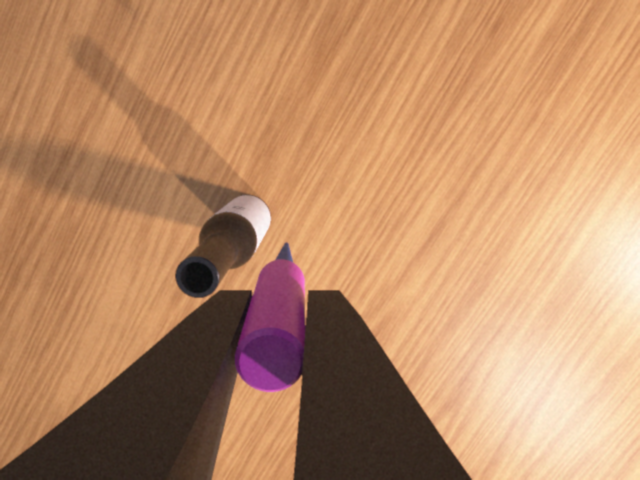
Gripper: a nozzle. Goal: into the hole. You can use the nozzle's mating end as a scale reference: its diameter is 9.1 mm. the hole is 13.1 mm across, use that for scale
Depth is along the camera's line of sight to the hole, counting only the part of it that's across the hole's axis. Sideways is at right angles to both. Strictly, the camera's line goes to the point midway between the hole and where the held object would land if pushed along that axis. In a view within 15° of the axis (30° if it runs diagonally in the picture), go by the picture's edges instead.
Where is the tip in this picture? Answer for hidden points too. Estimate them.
(286, 244)
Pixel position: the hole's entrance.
(196, 277)
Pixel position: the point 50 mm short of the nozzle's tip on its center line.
(280, 289)
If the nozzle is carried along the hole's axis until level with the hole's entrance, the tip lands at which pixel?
(287, 241)
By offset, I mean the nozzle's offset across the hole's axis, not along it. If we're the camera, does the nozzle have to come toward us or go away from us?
away from us
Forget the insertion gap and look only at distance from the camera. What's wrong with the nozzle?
Too close to the camera.
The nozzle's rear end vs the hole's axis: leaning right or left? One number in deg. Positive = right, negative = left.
2
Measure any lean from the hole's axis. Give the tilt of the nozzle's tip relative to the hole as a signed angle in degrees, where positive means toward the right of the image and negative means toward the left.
-2°
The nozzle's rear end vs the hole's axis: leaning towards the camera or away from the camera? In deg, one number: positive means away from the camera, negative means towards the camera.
-1
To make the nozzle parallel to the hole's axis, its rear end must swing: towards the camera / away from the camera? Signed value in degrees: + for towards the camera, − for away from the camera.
-1
